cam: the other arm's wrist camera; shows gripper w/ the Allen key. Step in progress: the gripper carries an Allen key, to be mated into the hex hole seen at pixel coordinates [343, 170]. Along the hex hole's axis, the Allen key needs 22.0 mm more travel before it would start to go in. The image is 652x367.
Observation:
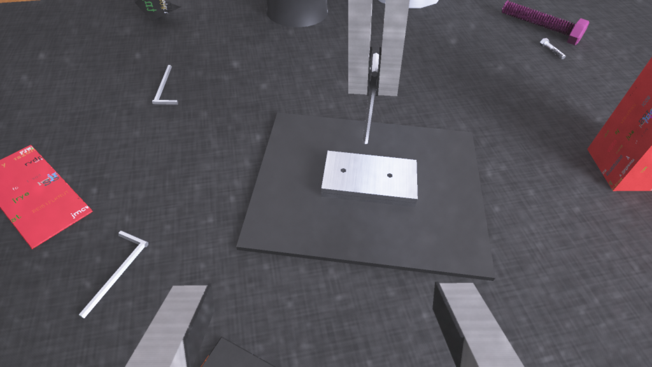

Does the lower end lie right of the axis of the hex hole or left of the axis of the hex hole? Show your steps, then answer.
Lower end at (365, 142), hex hole at (343, 170)
Gap along the axis ≈ 22.0 mm
Pushed straight in, it lands at (361, 168)
Its miss has a component of 17.8 px right
Scale that way ≈ 1.66 px/mm
Offset = 17.8 / 1.66 = 10.7 mm
=> Right
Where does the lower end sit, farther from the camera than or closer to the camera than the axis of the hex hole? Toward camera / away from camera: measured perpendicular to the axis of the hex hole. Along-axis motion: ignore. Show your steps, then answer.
Lower end at (365, 142), hex hole at (343, 170)
Gap along the axis ≈ 22.0 mm
Pushed straight in, it lands at (361, 168)
Its miss has a component of 3.6 px farther from the camera
Scale that way ≈ 1.21 px/mm
Offset = 3.6 / 1.21 = 3.0 mm
=> Farther
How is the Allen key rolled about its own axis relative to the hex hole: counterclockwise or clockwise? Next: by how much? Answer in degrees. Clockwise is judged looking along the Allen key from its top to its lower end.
Unclear from this view: probably between 38 deg clockwise and 18 deg counterclockwise. I'd look again from closer, or from another side.
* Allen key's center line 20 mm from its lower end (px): (369, 113)
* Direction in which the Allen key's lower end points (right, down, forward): [-0.04, 0.69, 0.72]
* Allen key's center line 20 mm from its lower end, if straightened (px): (368, 114)
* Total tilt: 3 deg
